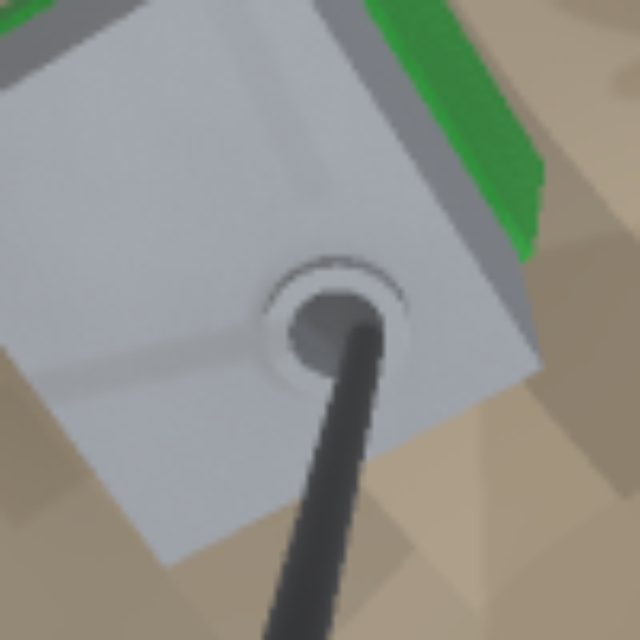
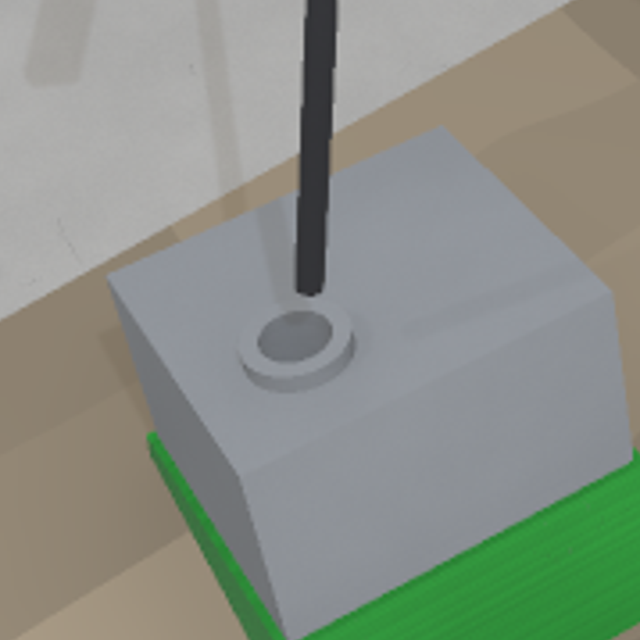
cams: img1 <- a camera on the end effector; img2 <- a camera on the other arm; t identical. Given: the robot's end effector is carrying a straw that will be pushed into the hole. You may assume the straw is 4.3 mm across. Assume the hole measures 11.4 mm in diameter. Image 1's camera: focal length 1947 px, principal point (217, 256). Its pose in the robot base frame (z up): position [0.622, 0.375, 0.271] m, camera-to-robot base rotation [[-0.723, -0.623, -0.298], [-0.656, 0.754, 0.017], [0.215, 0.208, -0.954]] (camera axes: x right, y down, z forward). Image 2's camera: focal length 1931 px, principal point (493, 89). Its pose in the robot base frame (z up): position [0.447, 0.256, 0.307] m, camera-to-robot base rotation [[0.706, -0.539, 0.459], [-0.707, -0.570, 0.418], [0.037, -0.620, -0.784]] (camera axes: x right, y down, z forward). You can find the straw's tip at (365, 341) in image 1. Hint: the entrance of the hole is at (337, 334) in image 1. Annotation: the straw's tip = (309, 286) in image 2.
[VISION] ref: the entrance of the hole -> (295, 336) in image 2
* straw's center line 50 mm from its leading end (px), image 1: (335, 469)
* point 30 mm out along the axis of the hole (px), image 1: (336, 455)
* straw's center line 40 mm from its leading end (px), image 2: (319, 49)
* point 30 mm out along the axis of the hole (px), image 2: (254, 179)
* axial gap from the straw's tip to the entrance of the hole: 12.2 mm
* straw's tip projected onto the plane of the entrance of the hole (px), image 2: (324, 348)
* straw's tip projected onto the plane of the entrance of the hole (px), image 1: (364, 297)
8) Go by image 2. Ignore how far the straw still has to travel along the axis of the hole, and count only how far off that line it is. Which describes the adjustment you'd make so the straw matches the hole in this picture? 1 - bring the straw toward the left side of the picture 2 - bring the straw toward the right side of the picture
1
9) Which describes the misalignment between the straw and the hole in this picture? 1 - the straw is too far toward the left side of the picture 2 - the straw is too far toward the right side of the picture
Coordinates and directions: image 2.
2
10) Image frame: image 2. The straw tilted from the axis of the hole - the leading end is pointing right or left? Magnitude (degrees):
left, 13 degrees
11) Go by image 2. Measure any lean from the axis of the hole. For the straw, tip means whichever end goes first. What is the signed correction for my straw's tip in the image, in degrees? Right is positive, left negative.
13°
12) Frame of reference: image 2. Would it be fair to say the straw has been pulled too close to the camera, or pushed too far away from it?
pulled
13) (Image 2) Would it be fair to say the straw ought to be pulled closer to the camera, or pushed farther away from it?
pushed
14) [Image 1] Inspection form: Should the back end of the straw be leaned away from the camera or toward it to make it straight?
The back end should be leaned 12° away from the camera.
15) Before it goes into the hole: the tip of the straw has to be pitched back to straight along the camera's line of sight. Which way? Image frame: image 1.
Toward the lens
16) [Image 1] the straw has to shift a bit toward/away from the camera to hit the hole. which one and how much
away, 4.7 mm
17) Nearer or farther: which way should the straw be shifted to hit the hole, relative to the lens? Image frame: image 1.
Farther
